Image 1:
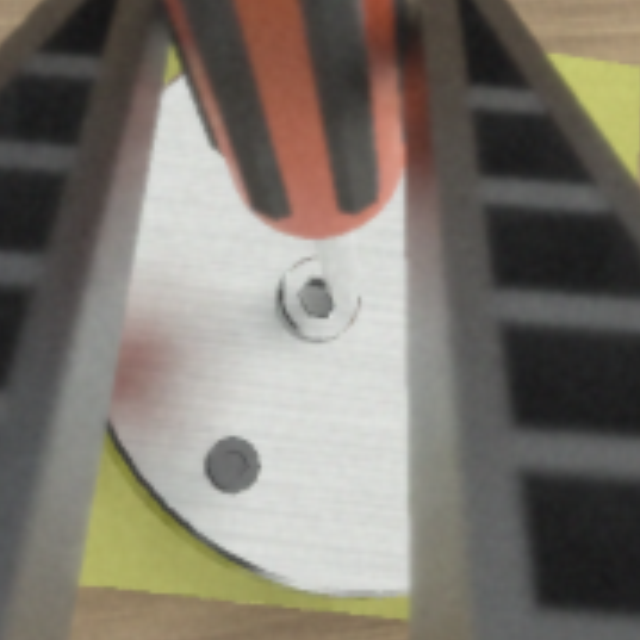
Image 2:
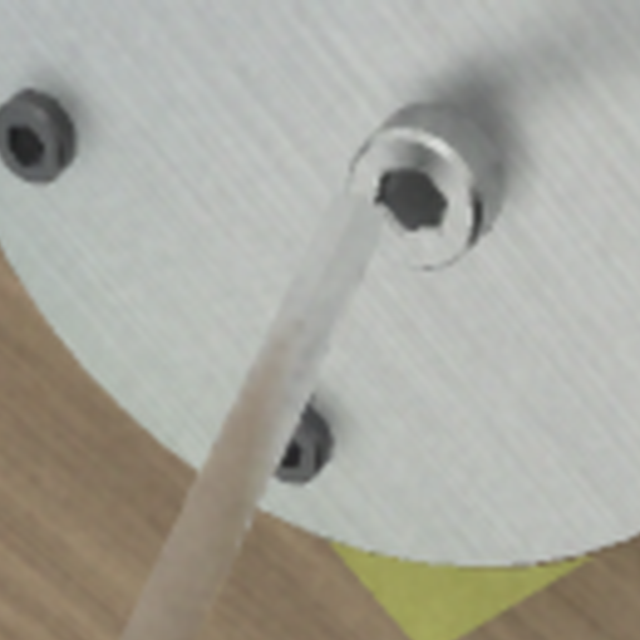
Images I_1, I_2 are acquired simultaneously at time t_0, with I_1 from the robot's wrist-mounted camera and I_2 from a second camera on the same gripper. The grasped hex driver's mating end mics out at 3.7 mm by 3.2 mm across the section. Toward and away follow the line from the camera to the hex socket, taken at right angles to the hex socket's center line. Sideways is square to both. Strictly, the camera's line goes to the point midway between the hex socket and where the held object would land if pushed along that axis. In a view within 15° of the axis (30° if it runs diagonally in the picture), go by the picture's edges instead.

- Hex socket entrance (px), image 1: (320, 296)
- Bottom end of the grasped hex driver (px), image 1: (344, 290)
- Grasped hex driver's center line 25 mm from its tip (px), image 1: (332, 230)
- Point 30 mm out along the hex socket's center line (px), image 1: (384, 240)
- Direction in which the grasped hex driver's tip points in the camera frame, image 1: [0.06, 0.37, 0.93]
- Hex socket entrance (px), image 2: (410, 203)
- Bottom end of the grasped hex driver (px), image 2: (357, 214)
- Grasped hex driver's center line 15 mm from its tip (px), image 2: (265, 411)
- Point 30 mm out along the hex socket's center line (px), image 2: (131, 505)
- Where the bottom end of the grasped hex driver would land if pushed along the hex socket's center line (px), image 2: (388, 182)
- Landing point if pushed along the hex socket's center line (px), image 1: (337, 296)
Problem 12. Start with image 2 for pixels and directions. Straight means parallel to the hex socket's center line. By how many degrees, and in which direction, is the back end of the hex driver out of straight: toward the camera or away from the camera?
3°, away from the camera
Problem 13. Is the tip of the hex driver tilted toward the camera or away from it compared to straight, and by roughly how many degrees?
Toward the camera, 3°
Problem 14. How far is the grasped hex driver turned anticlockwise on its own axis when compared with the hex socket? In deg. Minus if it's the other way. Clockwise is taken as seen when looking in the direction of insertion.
1
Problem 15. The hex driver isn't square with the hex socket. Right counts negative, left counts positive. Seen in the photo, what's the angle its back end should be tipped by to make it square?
14°
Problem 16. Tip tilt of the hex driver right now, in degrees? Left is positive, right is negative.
+14°
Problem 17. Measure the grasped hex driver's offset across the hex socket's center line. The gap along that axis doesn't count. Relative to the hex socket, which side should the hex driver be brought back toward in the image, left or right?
Right
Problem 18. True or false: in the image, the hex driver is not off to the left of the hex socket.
False
